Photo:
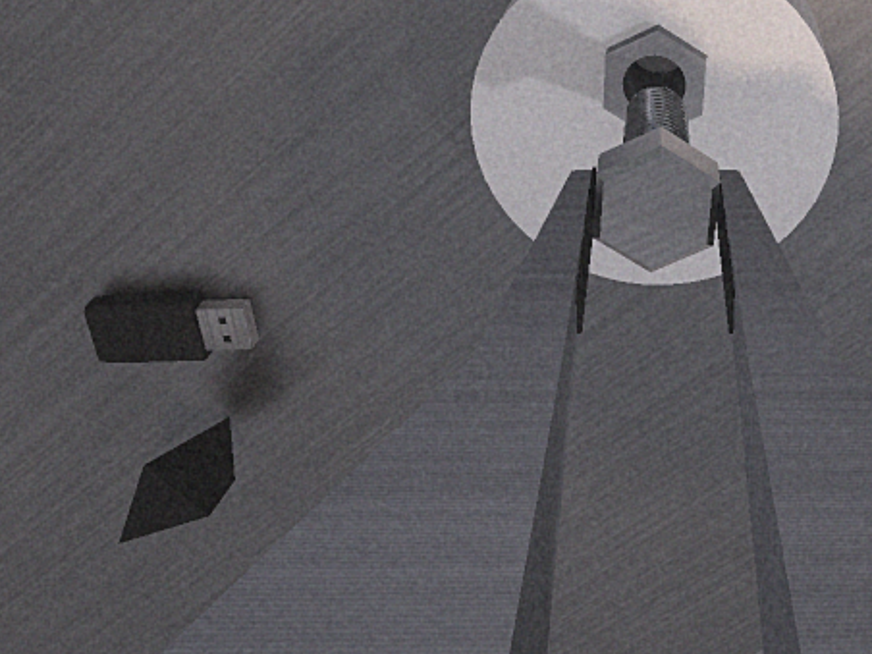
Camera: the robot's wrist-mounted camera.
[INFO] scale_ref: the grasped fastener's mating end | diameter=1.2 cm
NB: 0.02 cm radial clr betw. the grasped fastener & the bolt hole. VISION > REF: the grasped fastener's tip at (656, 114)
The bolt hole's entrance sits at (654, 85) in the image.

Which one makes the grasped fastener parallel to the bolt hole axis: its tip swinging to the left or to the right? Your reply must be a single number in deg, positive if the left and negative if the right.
-2.3

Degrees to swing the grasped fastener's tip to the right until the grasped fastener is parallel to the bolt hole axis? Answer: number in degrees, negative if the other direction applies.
2.3

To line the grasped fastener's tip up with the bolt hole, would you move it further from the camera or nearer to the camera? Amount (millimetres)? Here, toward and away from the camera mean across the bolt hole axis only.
nearer, 2.2 mm

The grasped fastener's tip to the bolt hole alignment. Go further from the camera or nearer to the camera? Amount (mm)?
nearer, 2.2 mm

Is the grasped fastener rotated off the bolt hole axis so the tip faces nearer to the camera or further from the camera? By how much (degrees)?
further, 2.3 degrees

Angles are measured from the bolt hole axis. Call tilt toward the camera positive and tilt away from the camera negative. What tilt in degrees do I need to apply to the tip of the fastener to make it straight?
+2.3°

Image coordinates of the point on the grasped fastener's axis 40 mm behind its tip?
(655, 211)

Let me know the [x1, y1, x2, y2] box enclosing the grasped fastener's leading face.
[626, 86, 687, 142]

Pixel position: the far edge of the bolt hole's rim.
(650, 114)

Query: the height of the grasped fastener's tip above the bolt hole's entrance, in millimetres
9.0 mm

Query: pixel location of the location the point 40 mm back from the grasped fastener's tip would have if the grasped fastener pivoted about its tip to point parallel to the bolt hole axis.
(644, 219)

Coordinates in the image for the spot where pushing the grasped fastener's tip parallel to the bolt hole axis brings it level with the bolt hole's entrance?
(658, 96)

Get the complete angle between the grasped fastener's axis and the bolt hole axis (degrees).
3.2 degrees
